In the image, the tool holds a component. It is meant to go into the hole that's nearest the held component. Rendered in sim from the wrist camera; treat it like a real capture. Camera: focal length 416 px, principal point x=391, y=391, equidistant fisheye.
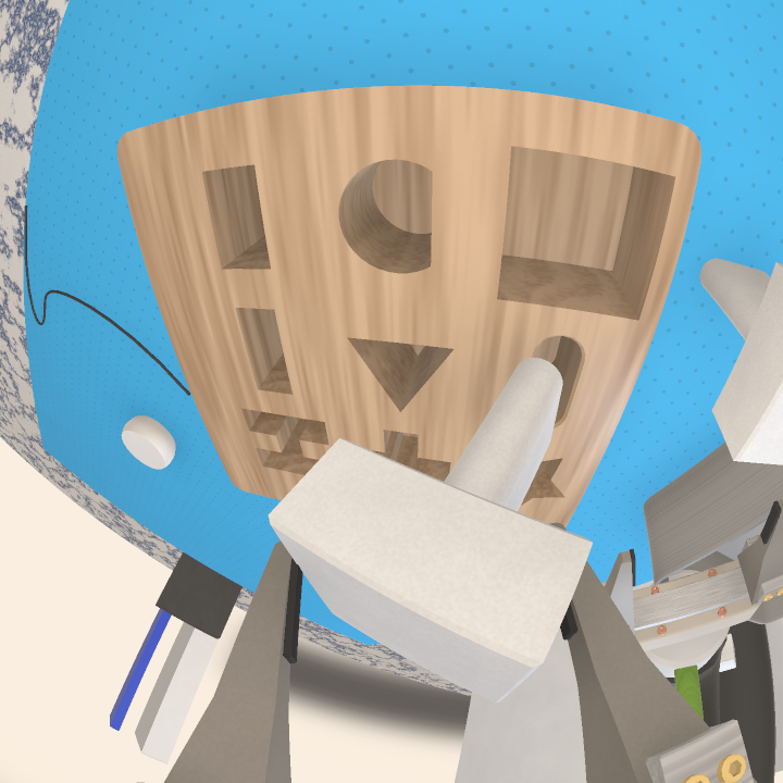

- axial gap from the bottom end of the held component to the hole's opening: 0.011 m

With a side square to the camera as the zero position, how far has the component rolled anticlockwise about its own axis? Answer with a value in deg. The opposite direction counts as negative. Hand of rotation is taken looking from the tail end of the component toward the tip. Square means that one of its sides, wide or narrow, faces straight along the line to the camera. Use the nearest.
13
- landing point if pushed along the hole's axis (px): x=534, y=384

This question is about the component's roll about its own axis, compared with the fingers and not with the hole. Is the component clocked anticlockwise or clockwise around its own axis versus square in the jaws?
anticlockwise

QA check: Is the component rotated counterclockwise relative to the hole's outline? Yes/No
Yes

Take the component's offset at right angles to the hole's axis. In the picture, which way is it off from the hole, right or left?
left

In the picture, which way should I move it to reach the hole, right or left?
right
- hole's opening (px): x=551, y=387
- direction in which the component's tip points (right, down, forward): [0.54, -0.60, 0.59]

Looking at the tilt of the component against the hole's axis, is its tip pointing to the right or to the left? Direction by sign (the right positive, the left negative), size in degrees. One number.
20

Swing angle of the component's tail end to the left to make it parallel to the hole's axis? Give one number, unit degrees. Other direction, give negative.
-20
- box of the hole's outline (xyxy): [522, 337, 582, 428]

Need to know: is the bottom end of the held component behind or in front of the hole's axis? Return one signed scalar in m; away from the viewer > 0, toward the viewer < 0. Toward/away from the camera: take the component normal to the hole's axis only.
-0.002
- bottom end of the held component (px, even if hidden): x=535, y=405
